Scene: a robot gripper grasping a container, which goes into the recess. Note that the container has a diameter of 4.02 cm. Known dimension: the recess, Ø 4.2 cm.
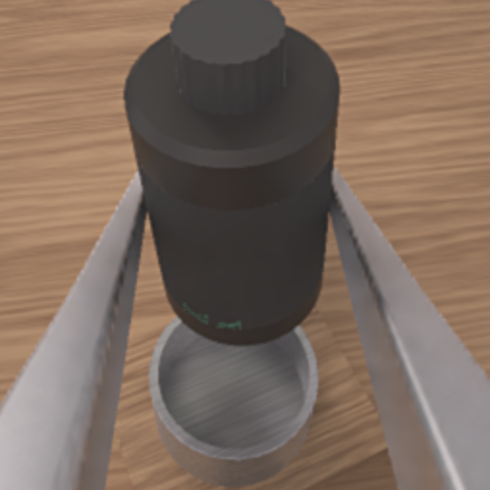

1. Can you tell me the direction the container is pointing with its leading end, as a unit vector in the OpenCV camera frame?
[0.04, 0.69, 0.72]
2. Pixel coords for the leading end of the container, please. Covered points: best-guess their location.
x=243, y=274
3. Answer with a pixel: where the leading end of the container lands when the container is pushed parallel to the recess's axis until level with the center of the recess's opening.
x=240, y=334
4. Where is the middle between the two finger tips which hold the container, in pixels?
x=236, y=167
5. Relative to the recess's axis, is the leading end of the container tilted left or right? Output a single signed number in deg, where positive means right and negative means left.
3
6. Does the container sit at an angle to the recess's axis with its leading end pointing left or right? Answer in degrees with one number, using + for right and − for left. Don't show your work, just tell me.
3
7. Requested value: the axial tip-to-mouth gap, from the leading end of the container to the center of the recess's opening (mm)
32.5 mm
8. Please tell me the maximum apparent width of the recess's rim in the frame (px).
151 px
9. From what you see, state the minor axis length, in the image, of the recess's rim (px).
146 px
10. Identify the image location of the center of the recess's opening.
x=233, y=369
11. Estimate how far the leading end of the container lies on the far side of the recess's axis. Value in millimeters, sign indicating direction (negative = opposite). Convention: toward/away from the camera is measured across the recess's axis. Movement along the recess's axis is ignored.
10.4
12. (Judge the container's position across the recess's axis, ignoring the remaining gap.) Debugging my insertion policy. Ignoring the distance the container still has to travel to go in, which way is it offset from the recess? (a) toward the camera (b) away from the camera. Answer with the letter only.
b
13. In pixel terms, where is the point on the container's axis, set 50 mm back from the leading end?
x=235, y=144
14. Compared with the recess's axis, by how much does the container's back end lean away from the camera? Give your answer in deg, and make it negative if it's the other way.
0
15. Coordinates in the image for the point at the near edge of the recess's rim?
x=230, y=448
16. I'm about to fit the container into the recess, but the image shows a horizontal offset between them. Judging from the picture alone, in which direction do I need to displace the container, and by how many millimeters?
Left, 1.6 mm.
